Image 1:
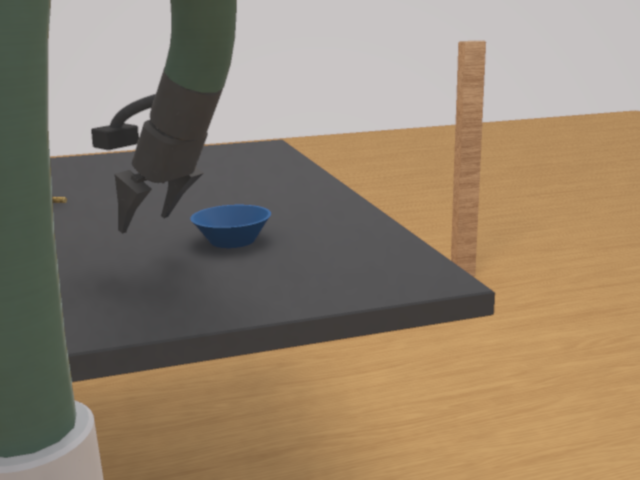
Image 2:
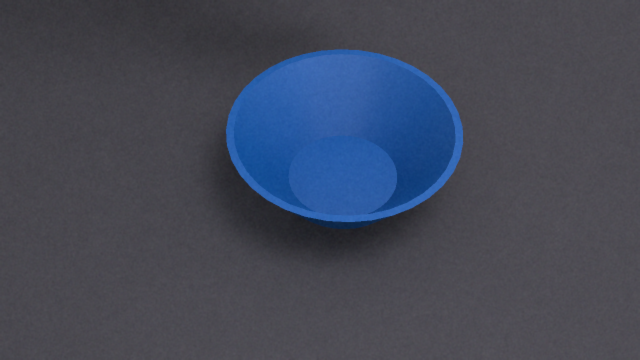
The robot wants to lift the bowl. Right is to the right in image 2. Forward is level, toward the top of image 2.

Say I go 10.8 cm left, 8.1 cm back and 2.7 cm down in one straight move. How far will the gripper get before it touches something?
All the way
